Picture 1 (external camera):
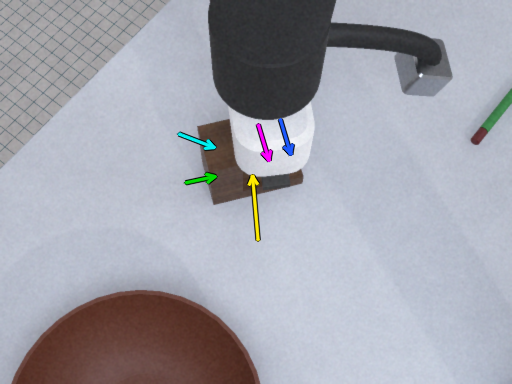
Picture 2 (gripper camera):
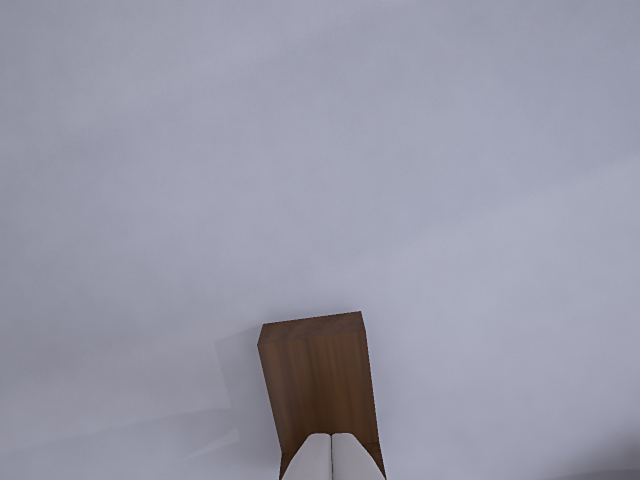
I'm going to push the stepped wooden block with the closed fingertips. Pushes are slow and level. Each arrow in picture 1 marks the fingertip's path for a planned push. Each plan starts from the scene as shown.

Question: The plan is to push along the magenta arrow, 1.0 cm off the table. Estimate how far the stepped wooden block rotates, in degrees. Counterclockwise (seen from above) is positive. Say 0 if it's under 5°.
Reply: -30

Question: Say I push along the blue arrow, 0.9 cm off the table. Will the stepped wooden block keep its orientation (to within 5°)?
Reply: No.
